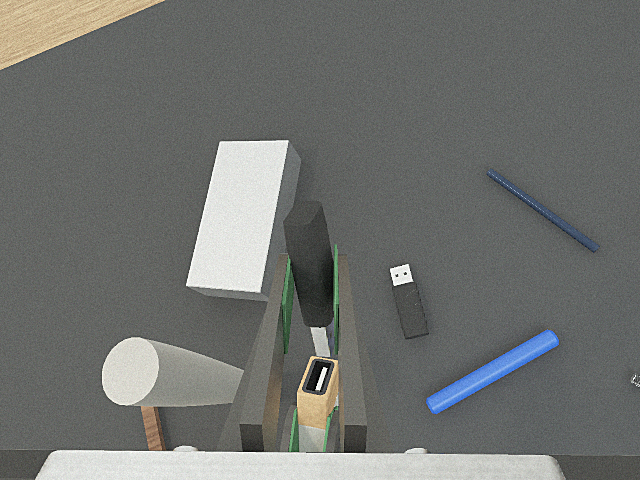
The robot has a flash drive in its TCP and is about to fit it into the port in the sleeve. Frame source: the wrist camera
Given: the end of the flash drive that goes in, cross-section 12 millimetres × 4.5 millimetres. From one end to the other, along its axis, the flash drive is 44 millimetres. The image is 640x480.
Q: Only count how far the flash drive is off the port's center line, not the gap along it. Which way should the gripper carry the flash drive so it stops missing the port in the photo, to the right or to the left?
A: It should carry it to the left.
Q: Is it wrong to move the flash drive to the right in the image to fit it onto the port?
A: Yes
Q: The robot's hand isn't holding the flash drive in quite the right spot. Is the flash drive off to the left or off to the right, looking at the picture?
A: It's off to the right.
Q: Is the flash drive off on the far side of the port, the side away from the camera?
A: Yes
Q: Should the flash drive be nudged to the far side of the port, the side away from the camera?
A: No
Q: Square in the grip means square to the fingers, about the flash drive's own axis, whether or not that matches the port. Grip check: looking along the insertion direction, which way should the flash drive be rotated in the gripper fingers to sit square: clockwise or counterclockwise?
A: Counterclockwise
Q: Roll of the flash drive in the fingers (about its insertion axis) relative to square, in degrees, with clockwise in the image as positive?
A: 14°
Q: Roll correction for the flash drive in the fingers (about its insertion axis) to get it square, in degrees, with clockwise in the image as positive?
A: -14°
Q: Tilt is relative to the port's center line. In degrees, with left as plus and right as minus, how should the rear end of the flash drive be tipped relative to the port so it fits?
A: -9°
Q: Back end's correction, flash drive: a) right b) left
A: a
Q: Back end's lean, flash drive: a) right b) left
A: b
